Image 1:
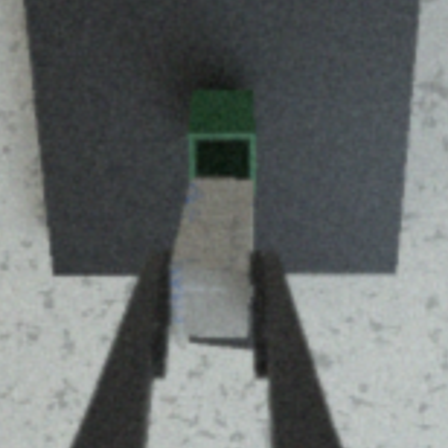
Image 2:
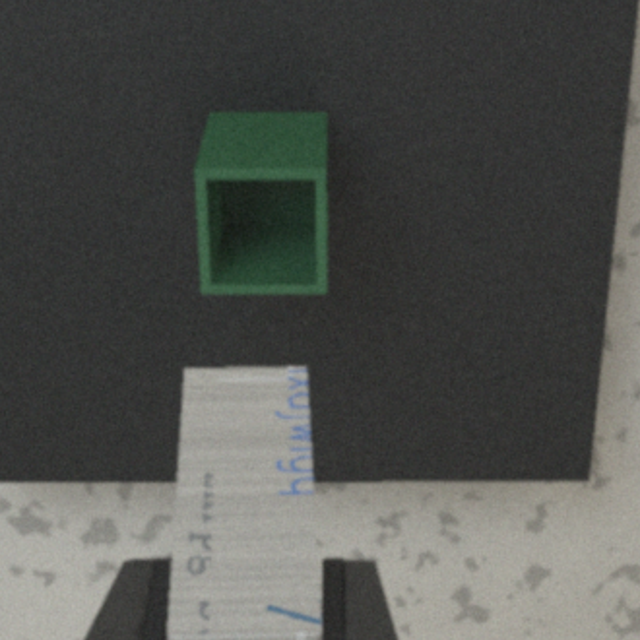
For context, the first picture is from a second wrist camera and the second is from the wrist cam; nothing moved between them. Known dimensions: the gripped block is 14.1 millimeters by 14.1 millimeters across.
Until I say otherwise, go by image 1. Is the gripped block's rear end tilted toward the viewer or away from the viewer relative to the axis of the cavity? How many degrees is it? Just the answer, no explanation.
toward, 8 degrees

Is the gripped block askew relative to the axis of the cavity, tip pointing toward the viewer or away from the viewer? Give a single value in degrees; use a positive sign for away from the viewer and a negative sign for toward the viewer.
8

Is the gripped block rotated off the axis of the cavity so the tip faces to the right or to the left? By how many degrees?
right, 3 degrees

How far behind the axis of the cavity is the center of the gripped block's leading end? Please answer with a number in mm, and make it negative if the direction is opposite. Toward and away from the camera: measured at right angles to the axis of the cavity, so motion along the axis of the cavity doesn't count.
-9.0

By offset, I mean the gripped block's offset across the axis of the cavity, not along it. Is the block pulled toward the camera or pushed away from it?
pulled
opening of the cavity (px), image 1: (222, 163)
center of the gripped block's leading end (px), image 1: (222, 208)
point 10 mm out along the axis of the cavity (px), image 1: (222, 181)
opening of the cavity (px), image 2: (262, 232)
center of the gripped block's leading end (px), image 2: (247, 417)
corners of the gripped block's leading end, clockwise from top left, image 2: (184, 367), (306, 365), (307, 465), (191, 467)
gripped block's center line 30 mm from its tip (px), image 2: (247, 577)
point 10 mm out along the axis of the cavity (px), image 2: (259, 257)
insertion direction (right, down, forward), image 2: [-0.01, -0.53, 0.85]
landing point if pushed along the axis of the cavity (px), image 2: (261, 294)
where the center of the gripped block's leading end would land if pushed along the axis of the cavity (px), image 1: (223, 133)

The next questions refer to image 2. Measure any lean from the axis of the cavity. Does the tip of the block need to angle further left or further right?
Further right

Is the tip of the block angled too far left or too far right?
Too far left
